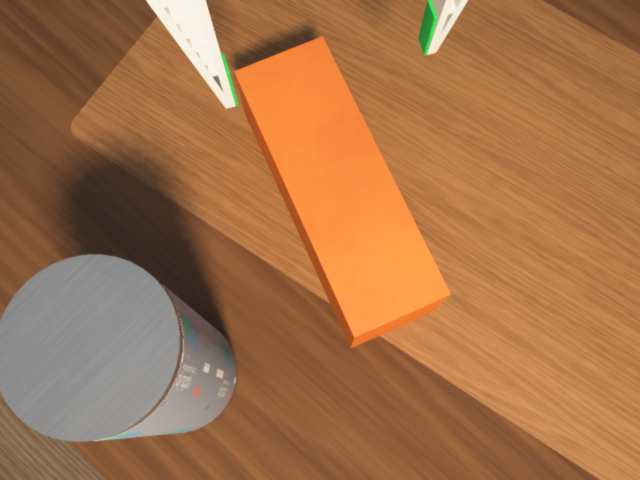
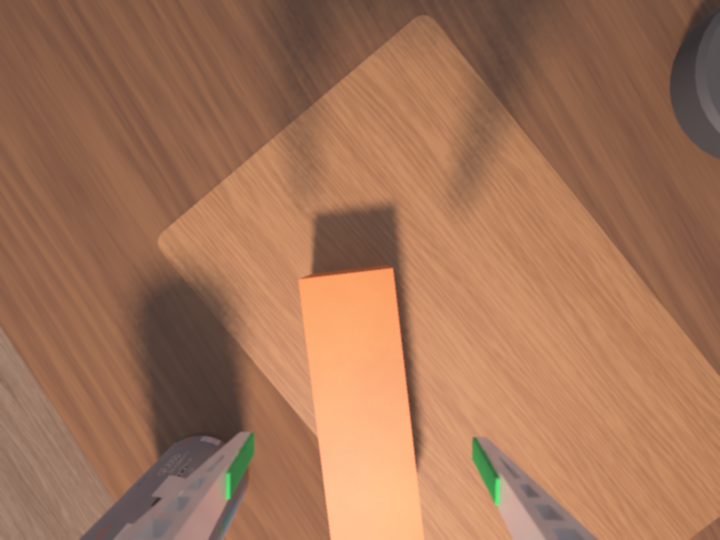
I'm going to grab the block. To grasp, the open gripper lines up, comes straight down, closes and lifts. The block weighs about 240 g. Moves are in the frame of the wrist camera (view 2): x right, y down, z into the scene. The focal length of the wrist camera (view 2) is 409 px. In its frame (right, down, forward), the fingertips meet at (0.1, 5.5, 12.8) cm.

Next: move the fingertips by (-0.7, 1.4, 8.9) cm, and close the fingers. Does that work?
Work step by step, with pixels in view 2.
Open fingertips: (285, 399) and (413, 401)
Their height above the table: 2.3 cm
Way in: clear.
The fingers overlap it by 2.2 cm from their tips.
Width at the pads: 4.5 cm
Once gripped, the pads press on it about 5° from head-on.
Weight: about 240 g
Center of mass: (362, 395), 0.2 cm horizontally from the middle of where it's gripped
The pads can hold that.
Answer: Yes
